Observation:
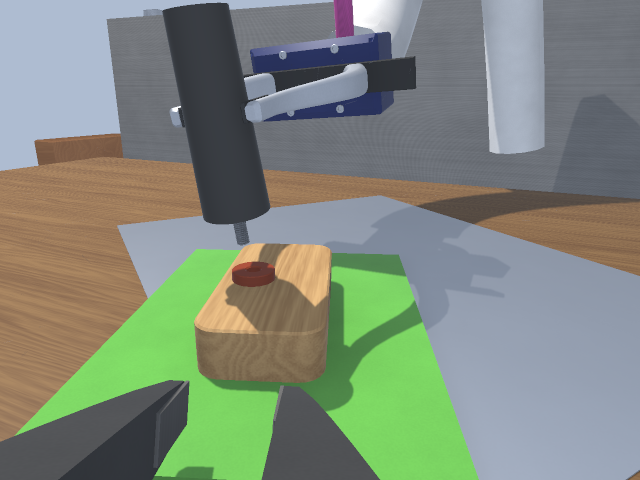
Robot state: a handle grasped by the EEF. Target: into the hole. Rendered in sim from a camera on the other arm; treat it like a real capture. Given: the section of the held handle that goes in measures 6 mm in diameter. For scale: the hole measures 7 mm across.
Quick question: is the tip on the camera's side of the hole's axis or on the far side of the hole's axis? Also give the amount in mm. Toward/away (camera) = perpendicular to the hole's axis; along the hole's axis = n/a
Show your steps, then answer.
Tip at (243, 242), hole at (253, 268)
Gap along the axis ≈ 14.0 mm
Pushed straight in, it lands at (244, 270)
Its miss has a component of 1.4 px towards the camera
Scale that way ≈ 0.77 px/mm
Offset = 1.4 / 0.77 = 1.8 mm
Answer: 1.8 mm to the camera's side
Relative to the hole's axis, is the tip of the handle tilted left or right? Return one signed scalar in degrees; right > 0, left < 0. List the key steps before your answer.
Tip at (243, 242)
50 mm back along its center line: (221, 135)
If it were straight, that would be at (238, 132)
The difference has a component of 17.0 px left
At about 2.39 px/mm, that's 17.0 / 2.39 = 7.1 mm
Its top leans asin(7.1 / 50) = 8° that way, so its tip points right
Answer: +8
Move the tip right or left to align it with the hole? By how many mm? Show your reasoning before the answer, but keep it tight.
Tip at (243, 242), hole at (253, 268)
Gap along the axis ≈ 14.0 mm
Pushed straight in, it lands at (244, 270)
Its miss has a component of 8.9 px left
Scale that way ≈ 2.12 px/mm
Offset = 8.9 / 2.12 = 4.2 mm
Answer: 4.2 mm right
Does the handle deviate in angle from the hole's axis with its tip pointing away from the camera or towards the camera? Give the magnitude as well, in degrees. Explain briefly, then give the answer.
If it were straight, the handle would be seen about 72° from end-on
It's seen about 67° from end-on
Its top leans 72 - 67 = 5° towards the camera, so its tip points away from the camera
Answer: 5 degrees away
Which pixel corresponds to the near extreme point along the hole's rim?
(253, 271)
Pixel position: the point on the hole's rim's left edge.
(246, 269)
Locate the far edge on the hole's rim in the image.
(253, 266)
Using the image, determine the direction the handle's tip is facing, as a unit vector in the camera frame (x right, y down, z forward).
[0.12, 0.91, 0.40]
